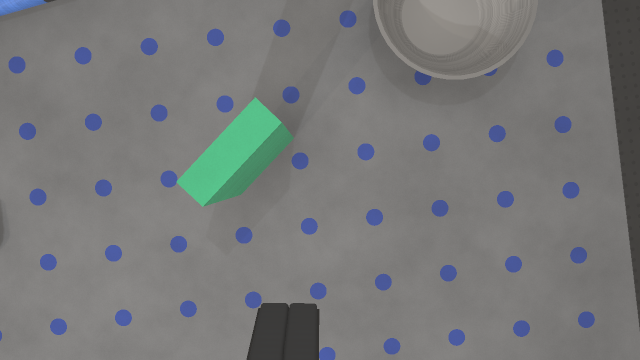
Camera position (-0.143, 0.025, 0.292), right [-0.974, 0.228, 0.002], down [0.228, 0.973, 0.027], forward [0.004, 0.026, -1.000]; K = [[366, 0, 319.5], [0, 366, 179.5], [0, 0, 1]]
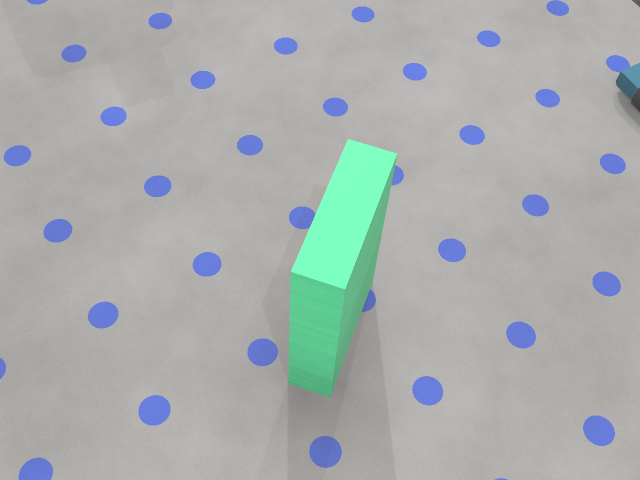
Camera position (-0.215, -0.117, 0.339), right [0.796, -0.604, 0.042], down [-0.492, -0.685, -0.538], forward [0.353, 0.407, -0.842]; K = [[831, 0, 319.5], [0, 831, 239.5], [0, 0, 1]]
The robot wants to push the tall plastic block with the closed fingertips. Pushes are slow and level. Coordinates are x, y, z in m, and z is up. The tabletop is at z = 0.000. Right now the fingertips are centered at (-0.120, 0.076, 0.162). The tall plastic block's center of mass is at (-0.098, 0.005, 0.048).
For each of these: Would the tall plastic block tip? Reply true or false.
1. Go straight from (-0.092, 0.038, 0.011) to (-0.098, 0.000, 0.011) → false
